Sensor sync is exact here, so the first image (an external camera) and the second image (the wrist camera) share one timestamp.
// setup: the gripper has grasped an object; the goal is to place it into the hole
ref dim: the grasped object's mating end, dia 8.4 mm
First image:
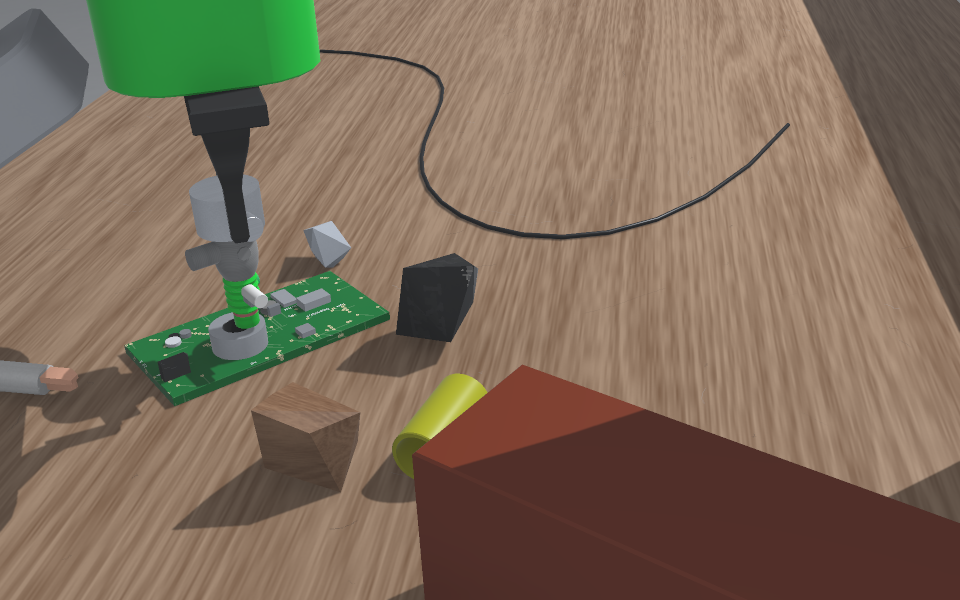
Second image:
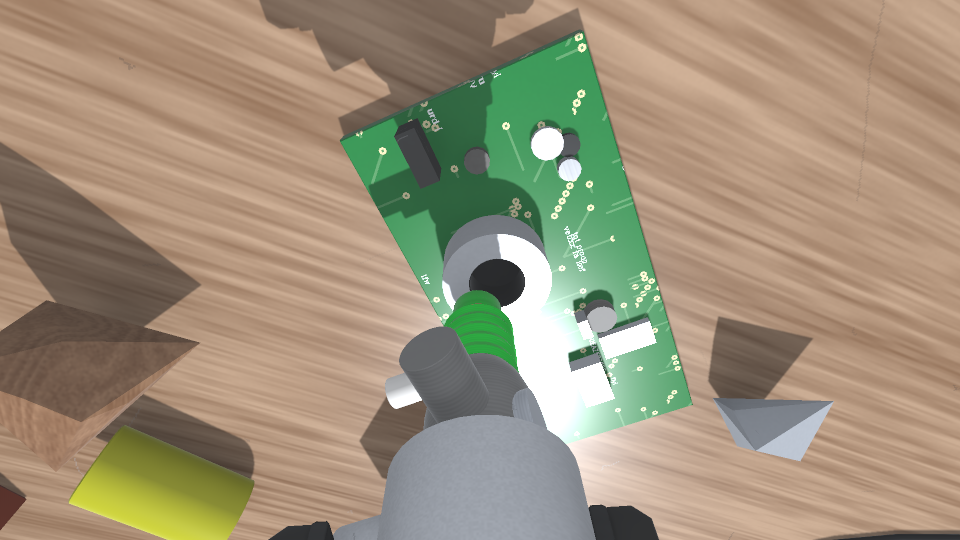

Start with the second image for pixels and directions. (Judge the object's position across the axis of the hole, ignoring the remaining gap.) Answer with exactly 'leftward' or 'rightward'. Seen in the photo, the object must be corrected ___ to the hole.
rightward
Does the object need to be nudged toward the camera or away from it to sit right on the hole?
Toward it
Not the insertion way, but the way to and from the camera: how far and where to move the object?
4 mm closer to the camera
